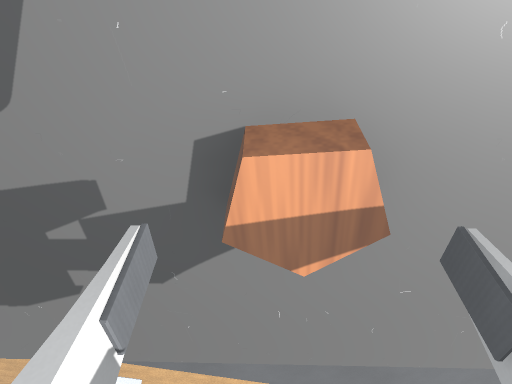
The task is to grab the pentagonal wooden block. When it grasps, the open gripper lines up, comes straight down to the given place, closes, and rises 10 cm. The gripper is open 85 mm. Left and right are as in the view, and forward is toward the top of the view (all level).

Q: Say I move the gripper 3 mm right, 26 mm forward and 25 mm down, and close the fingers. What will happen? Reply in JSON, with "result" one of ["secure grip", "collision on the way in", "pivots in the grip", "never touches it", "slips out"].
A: {"result": "secure grip"}

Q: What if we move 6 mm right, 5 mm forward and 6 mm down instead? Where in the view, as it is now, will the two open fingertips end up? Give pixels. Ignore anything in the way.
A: (174, 213) and (464, 215)
